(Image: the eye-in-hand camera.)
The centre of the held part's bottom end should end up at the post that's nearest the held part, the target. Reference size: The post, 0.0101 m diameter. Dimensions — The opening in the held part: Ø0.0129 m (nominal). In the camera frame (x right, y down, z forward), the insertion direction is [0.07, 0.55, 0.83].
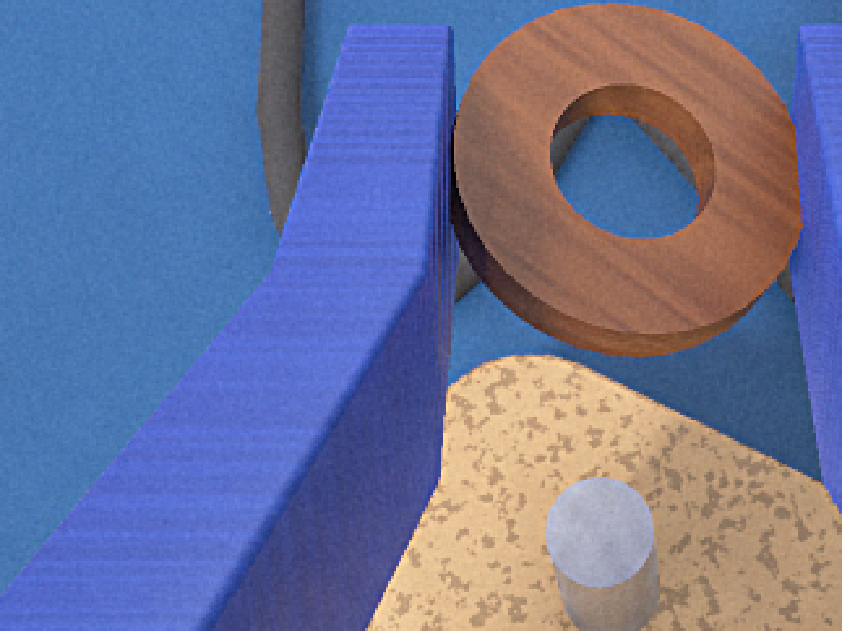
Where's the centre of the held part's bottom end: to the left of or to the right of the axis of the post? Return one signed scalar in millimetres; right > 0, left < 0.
5.7
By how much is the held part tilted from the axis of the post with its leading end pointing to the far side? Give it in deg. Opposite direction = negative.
3
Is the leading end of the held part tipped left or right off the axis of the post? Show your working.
Leading end at (618, 188)
10 mm back along its center line: (649, 130)
If it were straight, that would be at (611, 127)
The difference has a component of 37.0 px right
At about 13.65 px/mm, that's 37.0 / 13.65 = 2.7 mm
Its top leans asin(2.7 / 10) = 16° that way, so its leading end points left
Answer: Left
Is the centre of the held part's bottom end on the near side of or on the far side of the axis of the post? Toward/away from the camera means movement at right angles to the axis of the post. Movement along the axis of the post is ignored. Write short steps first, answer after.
Leading end at (618, 188), post at (599, 531)
Gap along the axis ≈ 41.3 mm
Pushed straight on, it lands at (637, 377)
Its miss has a component of 147.0 px to the far side
Scale that way ≈ 10.36 px/mm
Offset = 147.0 / 10.36 = 14.2 mm
Answer: Far side
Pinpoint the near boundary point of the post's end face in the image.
(606, 586)
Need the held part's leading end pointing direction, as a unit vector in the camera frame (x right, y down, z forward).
[-0.21, 0.52, 0.82]
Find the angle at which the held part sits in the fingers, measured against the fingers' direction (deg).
65
